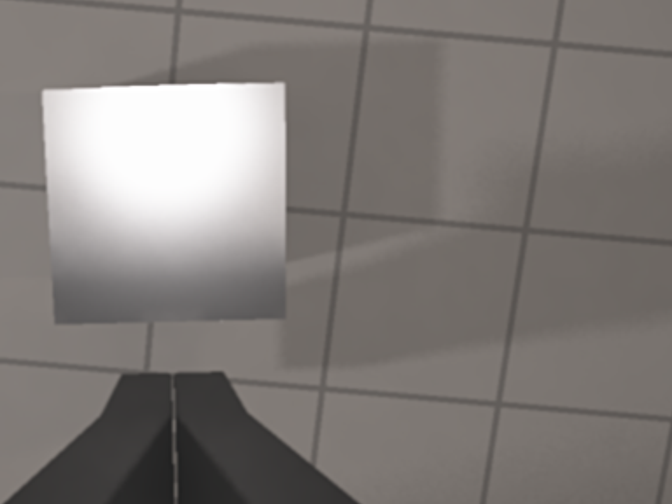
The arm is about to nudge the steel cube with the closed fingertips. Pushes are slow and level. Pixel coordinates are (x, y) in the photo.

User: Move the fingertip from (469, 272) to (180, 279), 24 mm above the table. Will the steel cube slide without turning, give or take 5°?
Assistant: No.
